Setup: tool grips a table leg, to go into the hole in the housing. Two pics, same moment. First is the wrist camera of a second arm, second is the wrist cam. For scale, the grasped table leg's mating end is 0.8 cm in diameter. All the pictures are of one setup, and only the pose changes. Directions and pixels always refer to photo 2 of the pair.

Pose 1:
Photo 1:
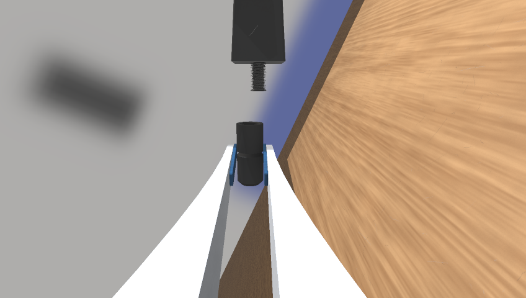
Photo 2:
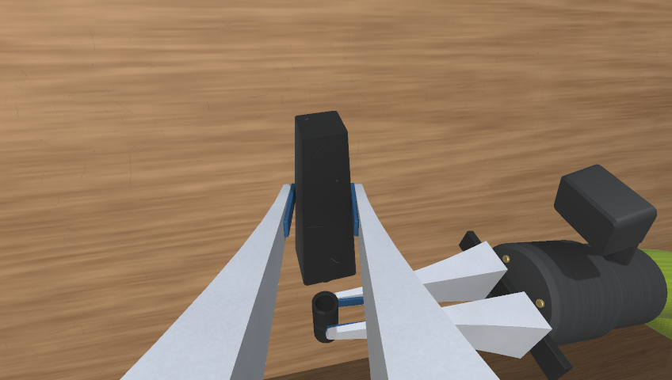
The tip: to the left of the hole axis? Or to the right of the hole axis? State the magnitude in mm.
0.4 mm right
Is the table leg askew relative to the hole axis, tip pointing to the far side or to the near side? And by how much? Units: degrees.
0°
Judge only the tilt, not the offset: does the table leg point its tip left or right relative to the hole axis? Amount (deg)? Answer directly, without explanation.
0°
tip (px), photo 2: (325, 276)
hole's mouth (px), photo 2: (325, 302)
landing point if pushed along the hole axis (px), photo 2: (325, 294)
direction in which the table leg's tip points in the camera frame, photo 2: [0.00, 0.74, 0.67]
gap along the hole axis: 16.1 mm

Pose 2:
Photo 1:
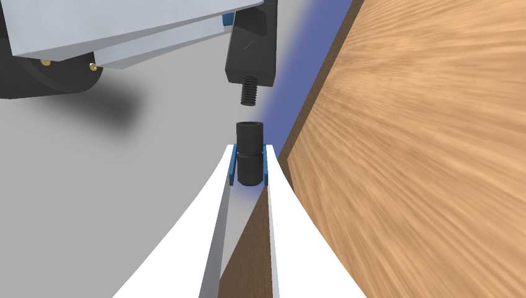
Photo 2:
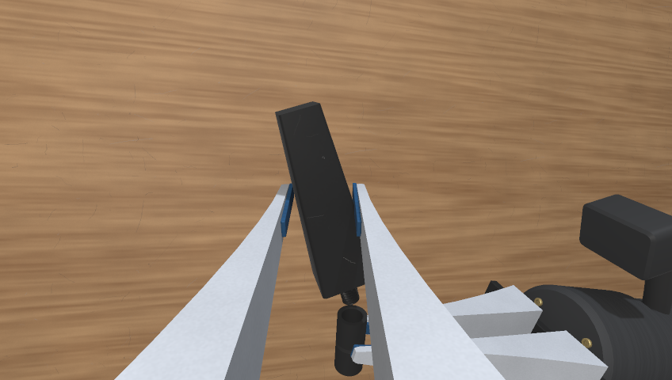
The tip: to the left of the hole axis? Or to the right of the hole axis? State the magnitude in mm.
1.1 mm left
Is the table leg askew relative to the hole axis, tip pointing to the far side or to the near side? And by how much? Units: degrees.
0°
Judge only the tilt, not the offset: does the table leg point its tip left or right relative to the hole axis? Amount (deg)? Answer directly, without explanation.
17° right
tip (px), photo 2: (351, 299)
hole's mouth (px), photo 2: (352, 314)
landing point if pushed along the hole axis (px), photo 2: (349, 316)
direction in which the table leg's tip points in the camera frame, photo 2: [0.24, 0.91, 0.34]
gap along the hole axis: 9.3 mm

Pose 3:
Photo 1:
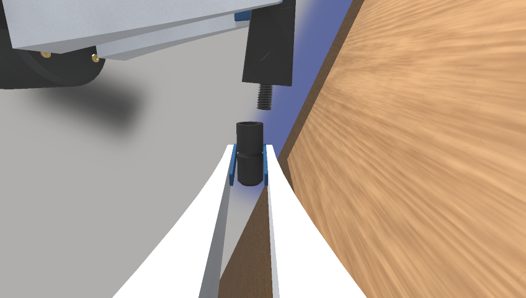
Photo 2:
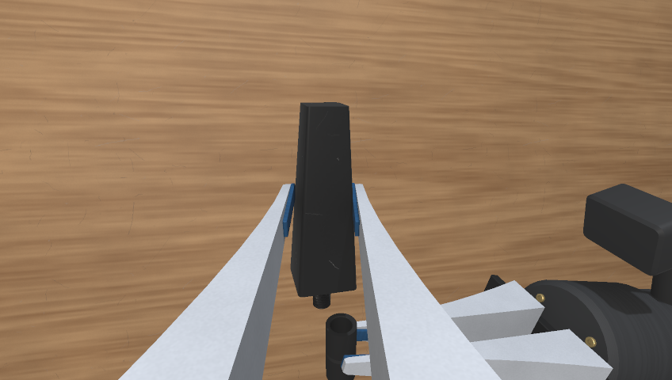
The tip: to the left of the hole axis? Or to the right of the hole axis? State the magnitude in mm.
8.6 mm left
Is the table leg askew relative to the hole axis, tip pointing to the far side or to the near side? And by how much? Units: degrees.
6° to the near side
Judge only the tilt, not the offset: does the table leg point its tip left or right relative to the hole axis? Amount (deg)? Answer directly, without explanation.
1° left
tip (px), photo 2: (321, 303)
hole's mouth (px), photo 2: (341, 324)
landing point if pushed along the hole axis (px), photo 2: (321, 315)
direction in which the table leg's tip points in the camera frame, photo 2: [-0.02, 0.94, 0.33]
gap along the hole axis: 6.6 mm

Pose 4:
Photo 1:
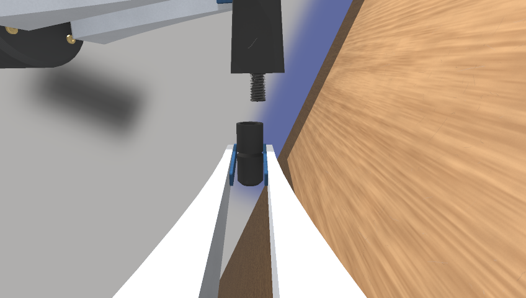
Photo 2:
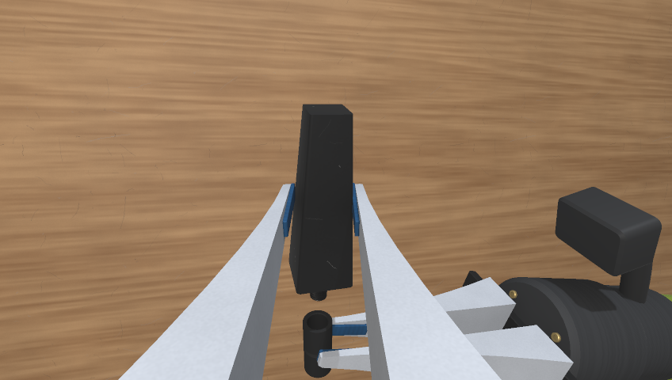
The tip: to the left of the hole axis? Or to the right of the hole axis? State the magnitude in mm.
0.5 mm right
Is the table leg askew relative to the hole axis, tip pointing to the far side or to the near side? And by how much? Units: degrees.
0°
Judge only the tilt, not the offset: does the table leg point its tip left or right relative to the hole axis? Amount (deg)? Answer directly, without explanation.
2° left
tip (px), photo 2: (318, 295)
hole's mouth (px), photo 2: (317, 321)
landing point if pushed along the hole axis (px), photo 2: (318, 313)
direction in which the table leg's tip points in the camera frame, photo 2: [-0.06, 0.89, 0.45]
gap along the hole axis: 11.4 mm
